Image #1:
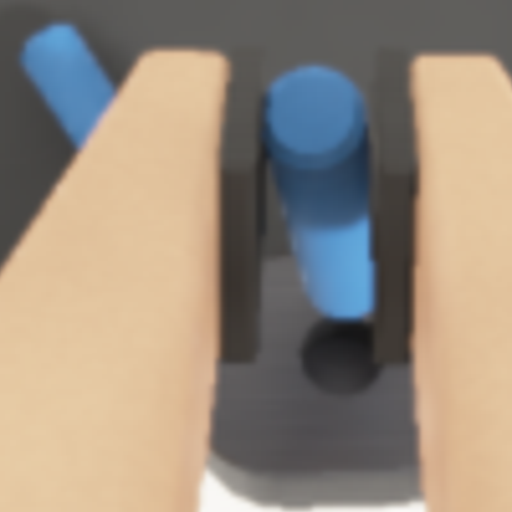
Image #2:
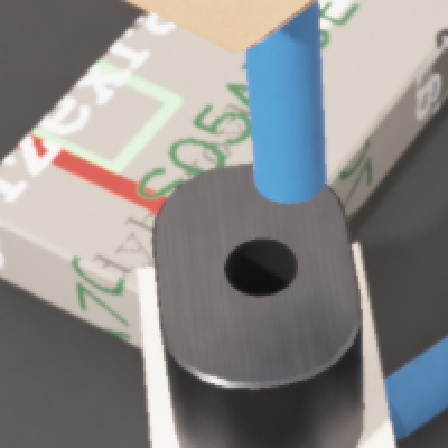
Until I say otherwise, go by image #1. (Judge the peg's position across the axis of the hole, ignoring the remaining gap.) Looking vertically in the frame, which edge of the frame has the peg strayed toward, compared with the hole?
The top edge
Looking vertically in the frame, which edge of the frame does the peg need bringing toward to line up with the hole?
The bottom edge
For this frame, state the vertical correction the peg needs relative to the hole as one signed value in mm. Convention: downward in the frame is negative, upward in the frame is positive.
-3.5 mm
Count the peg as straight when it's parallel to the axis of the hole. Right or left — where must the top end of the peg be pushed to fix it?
It must be pushed to the right.
